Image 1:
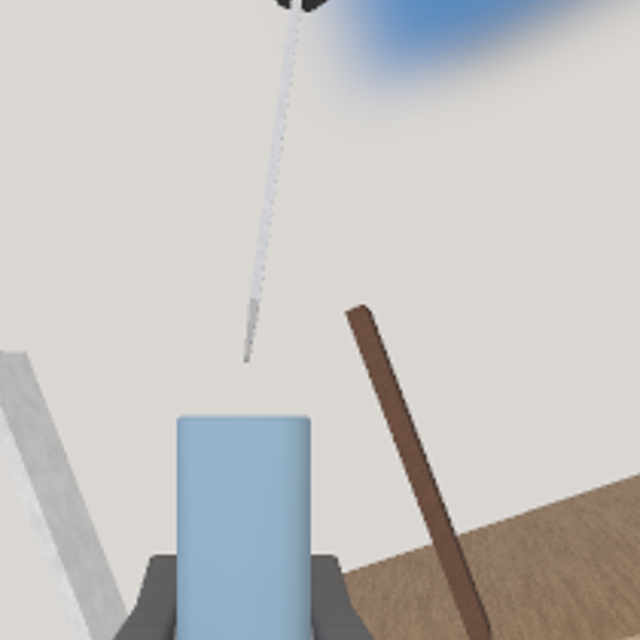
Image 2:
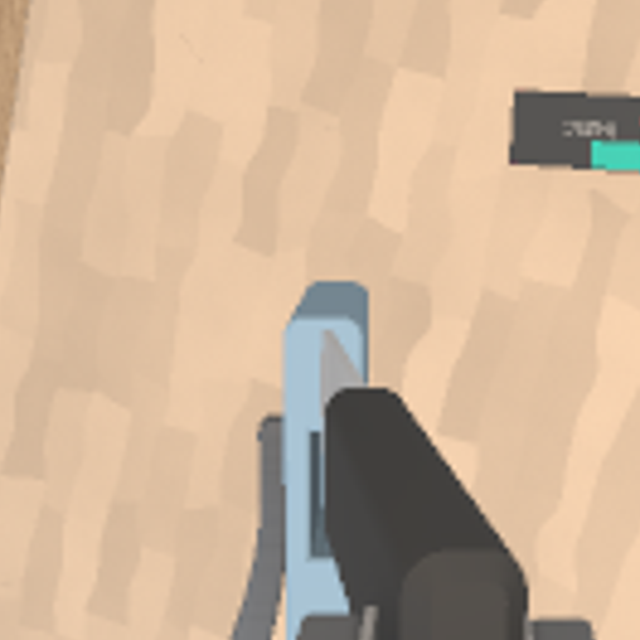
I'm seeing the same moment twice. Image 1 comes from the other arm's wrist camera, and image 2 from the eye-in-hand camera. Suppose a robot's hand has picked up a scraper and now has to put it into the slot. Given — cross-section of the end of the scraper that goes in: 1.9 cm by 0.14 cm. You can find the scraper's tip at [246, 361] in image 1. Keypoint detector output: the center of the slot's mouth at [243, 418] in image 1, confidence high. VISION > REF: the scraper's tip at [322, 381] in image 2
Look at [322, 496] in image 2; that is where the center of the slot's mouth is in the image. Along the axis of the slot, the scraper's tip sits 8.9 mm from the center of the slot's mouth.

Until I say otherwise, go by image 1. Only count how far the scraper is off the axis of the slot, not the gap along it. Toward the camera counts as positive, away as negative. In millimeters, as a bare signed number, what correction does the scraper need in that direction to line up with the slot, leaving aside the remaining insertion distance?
21.5

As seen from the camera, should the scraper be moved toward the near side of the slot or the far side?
near

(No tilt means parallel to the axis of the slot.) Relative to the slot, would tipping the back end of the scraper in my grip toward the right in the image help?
No

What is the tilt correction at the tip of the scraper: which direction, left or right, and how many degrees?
Right, 8°
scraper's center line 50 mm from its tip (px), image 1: [293, 26]
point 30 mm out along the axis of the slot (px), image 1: [243, 179]
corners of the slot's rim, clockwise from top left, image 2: [310, 433], [335, 433], [335, 558], [310, 558]
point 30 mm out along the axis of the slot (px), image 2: [312, 549]
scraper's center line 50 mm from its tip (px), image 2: [357, 454]
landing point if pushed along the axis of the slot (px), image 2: [325, 371]
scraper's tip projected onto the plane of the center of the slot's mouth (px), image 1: [246, 420]
